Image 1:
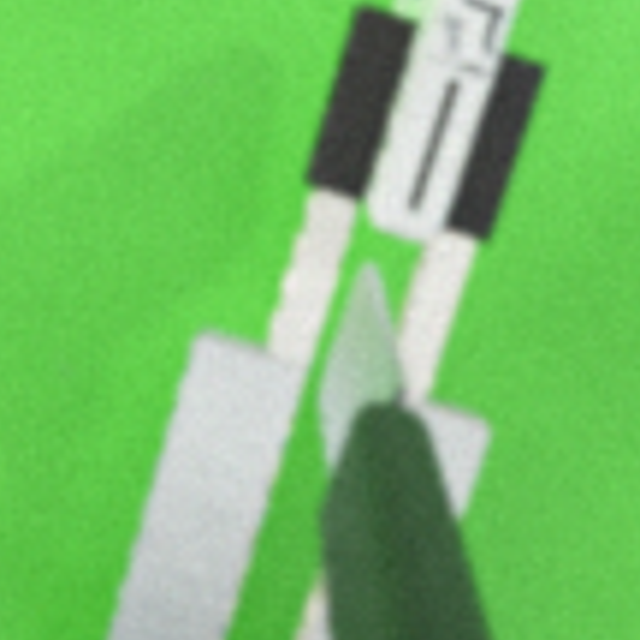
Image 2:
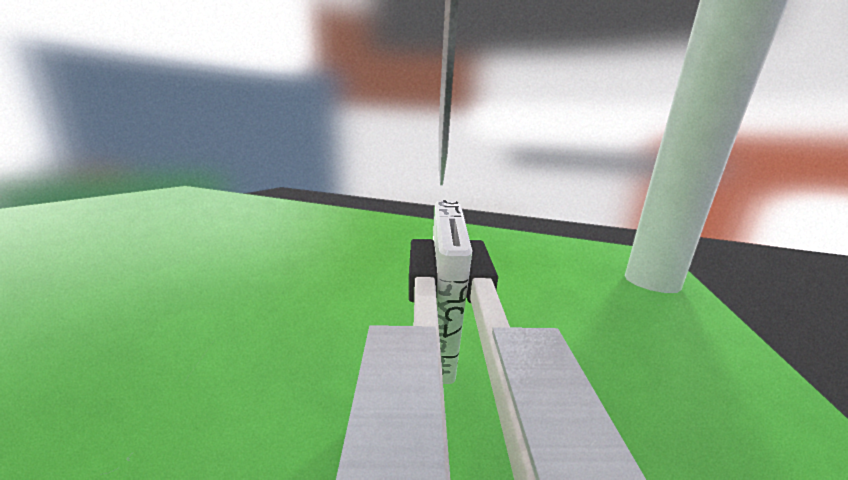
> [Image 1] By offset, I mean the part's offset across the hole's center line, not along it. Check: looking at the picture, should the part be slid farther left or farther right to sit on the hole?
Farther right
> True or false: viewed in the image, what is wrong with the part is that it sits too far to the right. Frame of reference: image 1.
False
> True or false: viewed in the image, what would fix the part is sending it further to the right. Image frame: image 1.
True
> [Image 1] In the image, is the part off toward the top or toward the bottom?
Bottom
